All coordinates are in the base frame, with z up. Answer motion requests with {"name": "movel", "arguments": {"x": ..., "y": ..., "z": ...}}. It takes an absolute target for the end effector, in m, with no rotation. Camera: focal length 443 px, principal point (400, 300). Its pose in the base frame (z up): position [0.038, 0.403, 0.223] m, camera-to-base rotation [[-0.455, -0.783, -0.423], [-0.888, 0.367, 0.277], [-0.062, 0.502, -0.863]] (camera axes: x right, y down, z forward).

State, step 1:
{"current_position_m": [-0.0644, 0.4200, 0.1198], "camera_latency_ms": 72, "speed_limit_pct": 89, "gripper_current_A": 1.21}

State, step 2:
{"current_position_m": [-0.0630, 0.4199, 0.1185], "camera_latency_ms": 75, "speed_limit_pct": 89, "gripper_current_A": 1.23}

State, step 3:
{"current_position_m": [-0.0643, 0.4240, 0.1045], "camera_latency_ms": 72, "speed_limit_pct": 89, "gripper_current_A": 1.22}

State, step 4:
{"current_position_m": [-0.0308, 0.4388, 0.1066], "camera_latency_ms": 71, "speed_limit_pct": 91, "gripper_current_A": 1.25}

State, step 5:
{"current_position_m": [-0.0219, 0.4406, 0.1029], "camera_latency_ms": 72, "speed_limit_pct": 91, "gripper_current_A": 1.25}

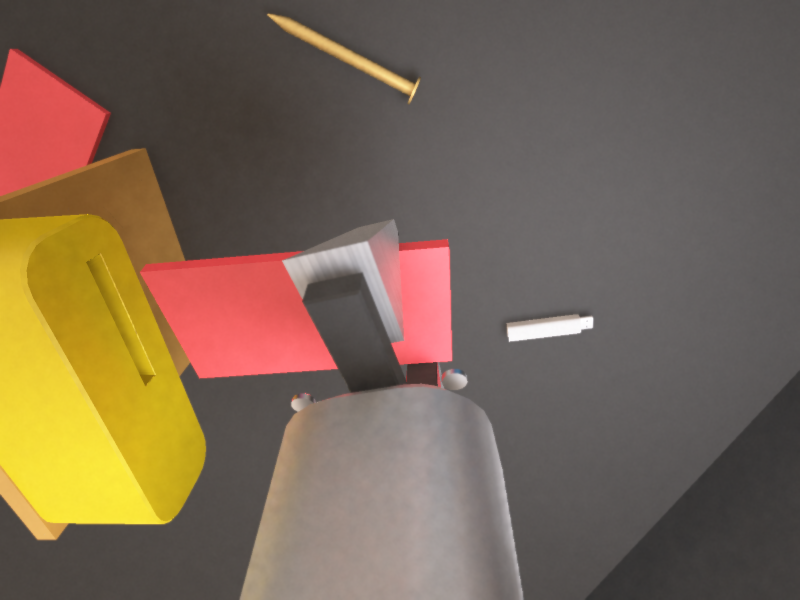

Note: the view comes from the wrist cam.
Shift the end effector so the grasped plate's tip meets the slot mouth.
{"name": "movel", "arguments": {"x": -0.0149, "y": 0.4574, "z": 0.1007}}

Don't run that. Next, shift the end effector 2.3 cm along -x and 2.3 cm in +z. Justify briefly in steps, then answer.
Now at [-0.0219, 0.4406, 0.1029]
Move by [-0.0230, 0.0000, 0.0230]
x: -0.0219 - 0.0230 = -0.0449
y: 0.4406 + 0.0000 = 0.4406
z: 0.1029 + 0.0230 = 0.1259
Answer: {"name": "movel", "arguments": {"x": -0.0449, "y": 0.4406, "z": 0.1259}}
